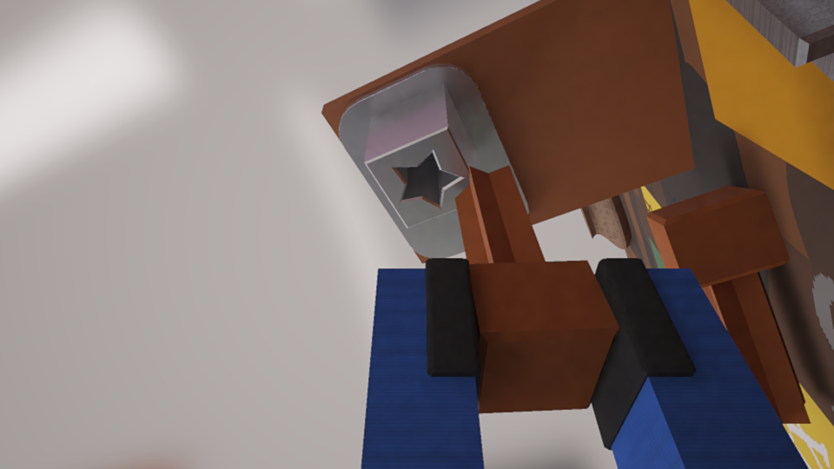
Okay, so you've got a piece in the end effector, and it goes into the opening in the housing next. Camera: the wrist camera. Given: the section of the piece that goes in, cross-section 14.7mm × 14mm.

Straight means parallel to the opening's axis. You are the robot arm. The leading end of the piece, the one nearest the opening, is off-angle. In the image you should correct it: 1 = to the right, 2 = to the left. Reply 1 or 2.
1
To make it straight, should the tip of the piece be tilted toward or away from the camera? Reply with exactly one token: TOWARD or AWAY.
TOWARD
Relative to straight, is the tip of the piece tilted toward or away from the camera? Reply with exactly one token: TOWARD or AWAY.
AWAY
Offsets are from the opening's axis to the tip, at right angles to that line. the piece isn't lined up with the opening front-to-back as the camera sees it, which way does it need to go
forward, toward the camera
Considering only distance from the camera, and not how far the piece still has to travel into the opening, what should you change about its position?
Move it closer to the camera
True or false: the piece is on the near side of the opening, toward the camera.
False
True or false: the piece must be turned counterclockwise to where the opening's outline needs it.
True
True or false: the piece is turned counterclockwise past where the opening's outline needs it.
False
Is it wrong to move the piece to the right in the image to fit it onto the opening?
Yes
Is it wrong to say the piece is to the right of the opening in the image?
No
